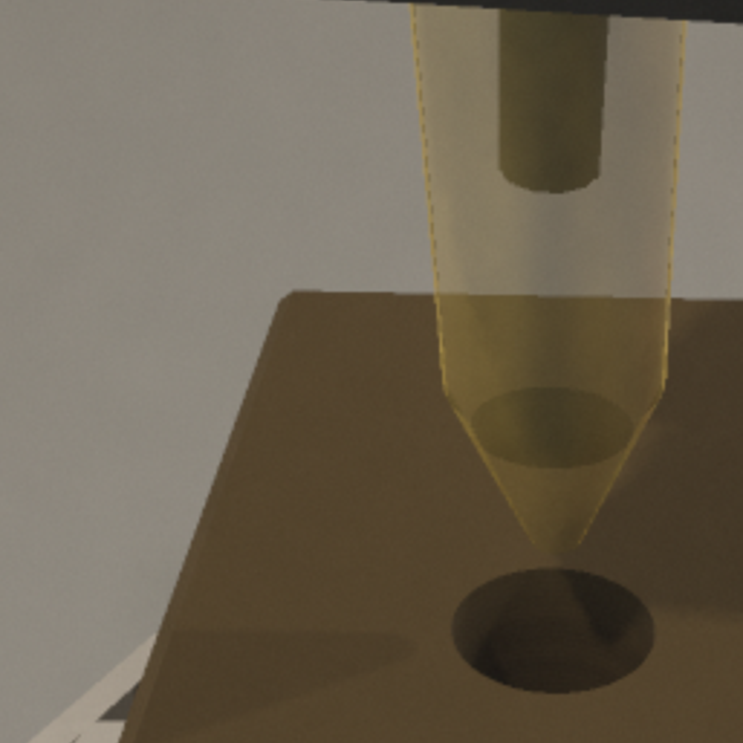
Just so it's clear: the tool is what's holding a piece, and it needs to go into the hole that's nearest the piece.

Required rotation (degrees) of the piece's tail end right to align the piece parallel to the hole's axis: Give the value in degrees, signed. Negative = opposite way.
2
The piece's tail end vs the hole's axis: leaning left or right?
left
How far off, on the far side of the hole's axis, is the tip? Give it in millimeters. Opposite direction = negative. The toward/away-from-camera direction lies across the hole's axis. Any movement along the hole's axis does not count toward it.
0.0
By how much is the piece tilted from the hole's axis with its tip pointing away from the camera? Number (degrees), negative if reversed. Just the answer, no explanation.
4
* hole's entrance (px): (553, 627)
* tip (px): (556, 538)
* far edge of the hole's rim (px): (555, 568)
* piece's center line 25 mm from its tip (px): (549, 81)
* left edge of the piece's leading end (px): (531, 538)
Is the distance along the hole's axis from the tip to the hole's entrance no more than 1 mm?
no
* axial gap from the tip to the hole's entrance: 6.6 mm
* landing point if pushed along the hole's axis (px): (553, 627)
